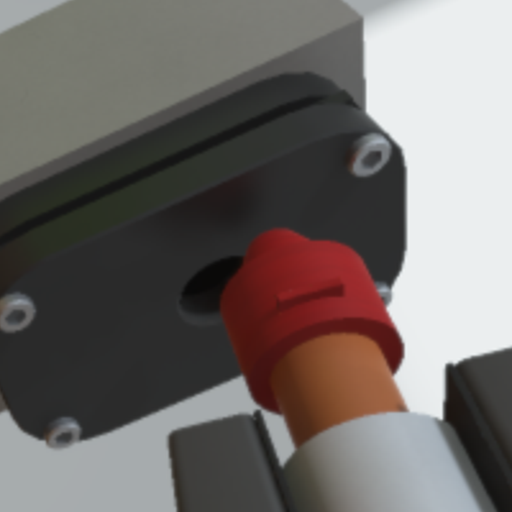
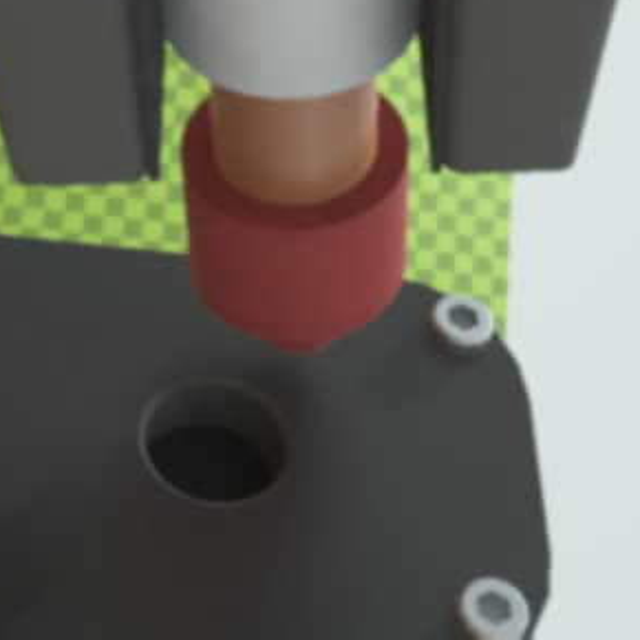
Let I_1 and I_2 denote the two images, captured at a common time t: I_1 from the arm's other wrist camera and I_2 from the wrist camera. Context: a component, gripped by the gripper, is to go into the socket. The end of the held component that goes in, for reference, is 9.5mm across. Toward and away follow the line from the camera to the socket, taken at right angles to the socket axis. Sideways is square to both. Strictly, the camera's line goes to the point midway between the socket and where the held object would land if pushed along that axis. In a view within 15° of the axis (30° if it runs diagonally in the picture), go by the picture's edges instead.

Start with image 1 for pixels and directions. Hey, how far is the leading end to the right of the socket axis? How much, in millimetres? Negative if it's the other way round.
8.0
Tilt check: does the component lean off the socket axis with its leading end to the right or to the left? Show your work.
Leading end at [272, 248]
30 mm back along its center line: [358, 447]
If it were straight, that would be at [418, 428]
The difference has a component of 59.2 px to the left
At about 10.5 px/mm, that's 59.2 / 10.5 = 5.6 mm
Its rear end leans asin(5.6 / 30) = 11° that way, so its leading end points to the right
So: right
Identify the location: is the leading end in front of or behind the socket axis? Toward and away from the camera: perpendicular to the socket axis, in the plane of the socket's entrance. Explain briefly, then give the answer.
Image 1: leading end at [272, 248], socket at [220, 291]
Image 2: leading end at [299, 323], socket at [216, 438]
Let g be the gap along the axis, d the offset away from image 1's camera, and s the offset to the right in image 1
s ≈ 8.0 mm
In image 1 it looks -1.0 mm out along the axis: 0.77 g + 0.63 d - 0.02 s = -1.0
In image 2 it looks 9.9 mm out along the axis: 0.6 g - 0.7 d + 0.39 s = 9.9
Solving: g = 4.0 mm, d = -6.2 mm
So: in front
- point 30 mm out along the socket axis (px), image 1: [345, 465]
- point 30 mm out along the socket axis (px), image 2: [287, 162]
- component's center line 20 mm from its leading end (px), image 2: [294, 140]
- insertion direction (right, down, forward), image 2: [-0.19, 0.75, 0.64]
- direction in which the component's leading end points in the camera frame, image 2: [0.01, 0.76, 0.65]
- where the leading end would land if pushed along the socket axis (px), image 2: [290, 356]
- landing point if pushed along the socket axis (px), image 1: [256, 227]
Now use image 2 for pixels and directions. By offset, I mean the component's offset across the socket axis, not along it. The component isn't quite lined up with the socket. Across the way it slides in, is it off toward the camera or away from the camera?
away
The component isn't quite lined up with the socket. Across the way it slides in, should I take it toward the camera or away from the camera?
toward
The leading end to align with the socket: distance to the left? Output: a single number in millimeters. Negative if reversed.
3.8
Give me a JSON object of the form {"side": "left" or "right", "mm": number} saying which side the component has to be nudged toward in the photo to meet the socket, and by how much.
{"side": "left", "mm": 3.8}
